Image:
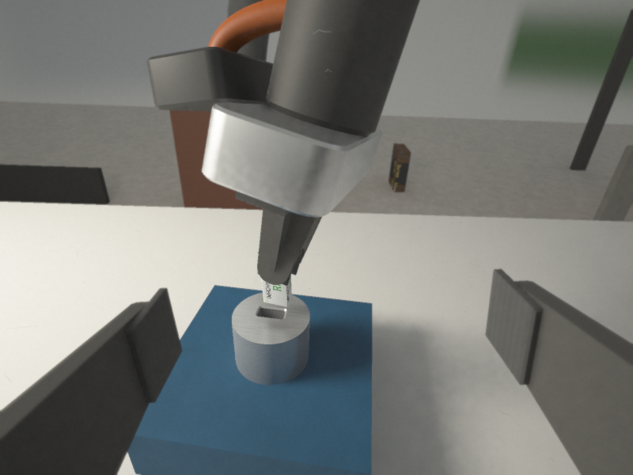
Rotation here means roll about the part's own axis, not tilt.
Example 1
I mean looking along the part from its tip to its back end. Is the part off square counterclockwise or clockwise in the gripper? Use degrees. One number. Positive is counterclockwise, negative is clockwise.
-3
